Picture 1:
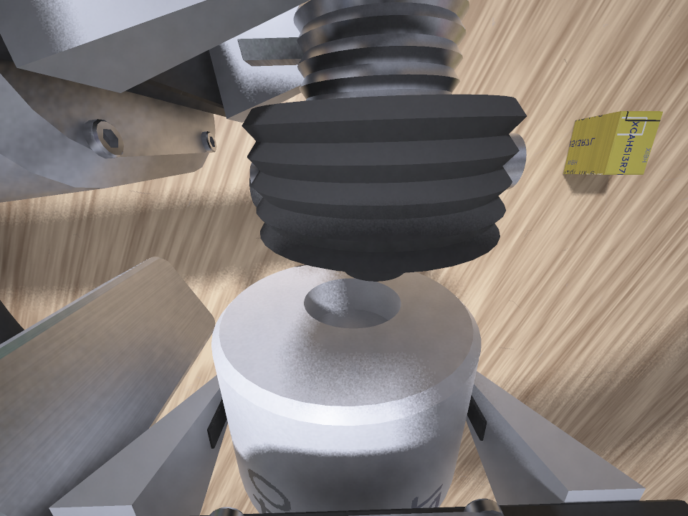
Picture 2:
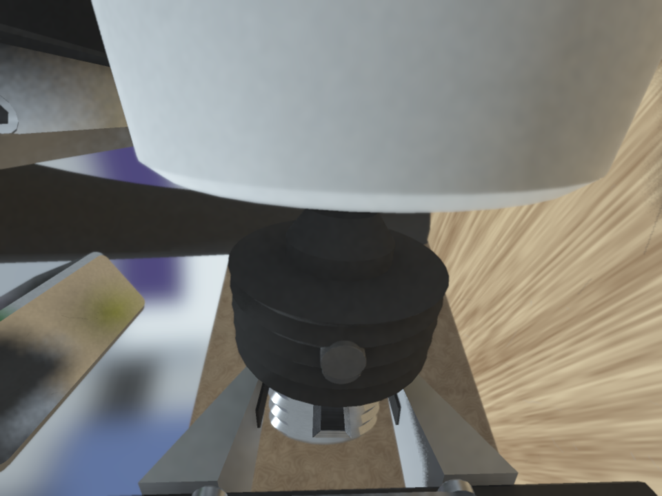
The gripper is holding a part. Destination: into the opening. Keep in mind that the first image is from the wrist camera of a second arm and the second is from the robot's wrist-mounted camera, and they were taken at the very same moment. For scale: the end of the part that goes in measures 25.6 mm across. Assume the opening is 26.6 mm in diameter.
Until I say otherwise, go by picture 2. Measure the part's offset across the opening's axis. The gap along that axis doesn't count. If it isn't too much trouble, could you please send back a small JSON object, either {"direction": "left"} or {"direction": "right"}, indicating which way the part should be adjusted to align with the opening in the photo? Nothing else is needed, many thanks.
{"direction": "right"}

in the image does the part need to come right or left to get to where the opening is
right

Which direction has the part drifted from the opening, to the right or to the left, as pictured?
It has drifted to the left.

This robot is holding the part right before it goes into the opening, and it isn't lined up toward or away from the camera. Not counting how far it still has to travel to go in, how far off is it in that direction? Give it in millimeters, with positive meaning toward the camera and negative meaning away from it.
-4 mm

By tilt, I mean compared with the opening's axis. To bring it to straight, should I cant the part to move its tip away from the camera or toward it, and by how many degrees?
Tip toward the camera, 2°

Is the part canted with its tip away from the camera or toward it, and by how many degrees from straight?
Tip away from the camera, 2°

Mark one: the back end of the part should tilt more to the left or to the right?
right

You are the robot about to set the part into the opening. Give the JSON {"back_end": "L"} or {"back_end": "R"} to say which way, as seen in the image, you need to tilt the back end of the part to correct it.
{"back_end": "R"}
